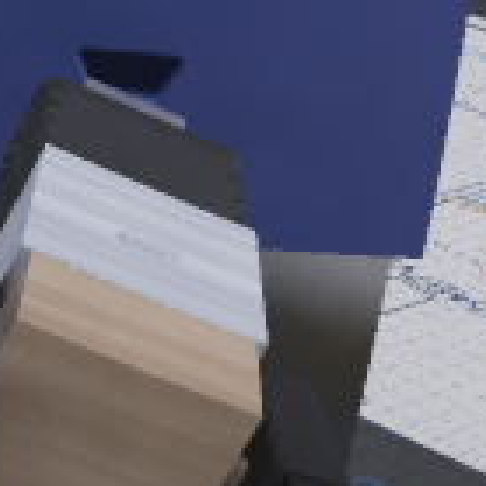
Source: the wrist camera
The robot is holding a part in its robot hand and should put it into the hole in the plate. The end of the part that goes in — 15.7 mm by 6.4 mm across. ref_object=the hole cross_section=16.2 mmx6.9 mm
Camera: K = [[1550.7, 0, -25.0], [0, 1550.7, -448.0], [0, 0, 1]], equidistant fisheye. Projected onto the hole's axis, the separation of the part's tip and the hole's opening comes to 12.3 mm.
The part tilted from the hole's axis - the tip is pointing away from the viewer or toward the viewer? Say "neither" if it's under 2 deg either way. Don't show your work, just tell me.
neither
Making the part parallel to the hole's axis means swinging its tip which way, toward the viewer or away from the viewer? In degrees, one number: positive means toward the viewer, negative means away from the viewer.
0
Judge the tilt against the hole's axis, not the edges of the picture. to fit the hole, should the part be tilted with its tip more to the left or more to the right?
left
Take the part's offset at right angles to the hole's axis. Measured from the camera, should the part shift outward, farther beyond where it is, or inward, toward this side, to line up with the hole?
Inward
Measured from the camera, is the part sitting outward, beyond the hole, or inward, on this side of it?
Outward
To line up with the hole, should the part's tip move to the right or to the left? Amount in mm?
right, 1 mm
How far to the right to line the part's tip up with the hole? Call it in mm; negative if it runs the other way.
1
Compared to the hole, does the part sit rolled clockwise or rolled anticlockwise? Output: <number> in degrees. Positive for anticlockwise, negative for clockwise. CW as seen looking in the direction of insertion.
-18
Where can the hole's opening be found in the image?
(128, 76)
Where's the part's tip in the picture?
(127, 115)
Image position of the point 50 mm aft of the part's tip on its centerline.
(113, 252)
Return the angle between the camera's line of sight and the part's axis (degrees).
19 deg
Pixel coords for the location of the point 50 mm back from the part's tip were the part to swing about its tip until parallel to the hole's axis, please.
(137, 253)
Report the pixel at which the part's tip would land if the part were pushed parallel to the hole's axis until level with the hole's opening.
(125, 89)
